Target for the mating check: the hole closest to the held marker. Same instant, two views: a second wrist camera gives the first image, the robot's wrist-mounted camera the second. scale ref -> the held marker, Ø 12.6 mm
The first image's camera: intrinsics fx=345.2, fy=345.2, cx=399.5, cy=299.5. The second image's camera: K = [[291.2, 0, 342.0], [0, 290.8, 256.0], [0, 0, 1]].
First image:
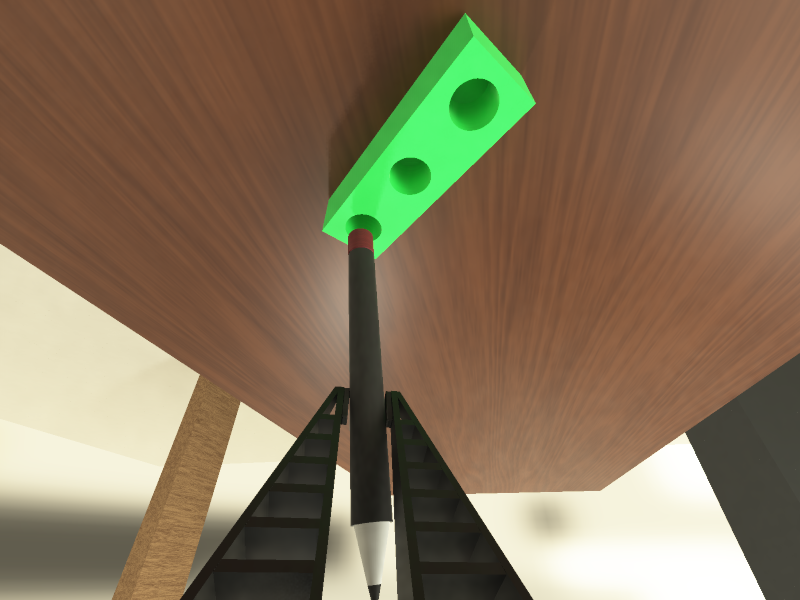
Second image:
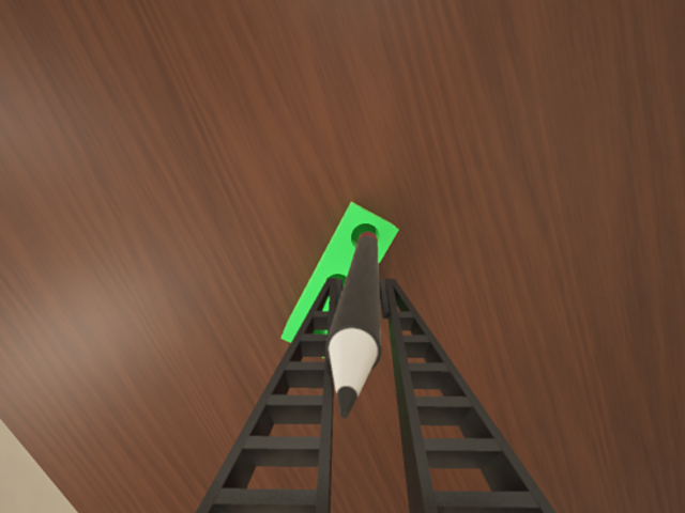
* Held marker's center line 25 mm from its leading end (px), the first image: x=361, y=273
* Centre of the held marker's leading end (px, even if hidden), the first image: x=360, y=236
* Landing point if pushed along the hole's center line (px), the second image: x=367, y=239
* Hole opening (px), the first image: x=363, y=228
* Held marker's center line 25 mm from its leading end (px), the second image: x=366, y=250
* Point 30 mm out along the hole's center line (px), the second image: x=369, y=247
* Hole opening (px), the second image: x=365, y=237
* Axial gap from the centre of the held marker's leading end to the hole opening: 7.1 mm
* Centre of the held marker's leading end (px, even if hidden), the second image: x=367, y=241
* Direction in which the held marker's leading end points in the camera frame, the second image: [0.11, -0.25, 0.96]

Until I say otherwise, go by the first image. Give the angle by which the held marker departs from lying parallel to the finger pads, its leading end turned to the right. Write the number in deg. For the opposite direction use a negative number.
-6

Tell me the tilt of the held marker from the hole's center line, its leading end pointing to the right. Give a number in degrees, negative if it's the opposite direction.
-6

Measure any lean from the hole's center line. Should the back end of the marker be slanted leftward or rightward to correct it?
It should be slanted leftward.
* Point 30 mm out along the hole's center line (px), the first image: x=358, y=271
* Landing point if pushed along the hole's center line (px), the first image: x=361, y=227

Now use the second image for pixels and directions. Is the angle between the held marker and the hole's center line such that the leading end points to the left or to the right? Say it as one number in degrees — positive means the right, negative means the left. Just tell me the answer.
6

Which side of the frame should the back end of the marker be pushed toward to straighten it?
Right
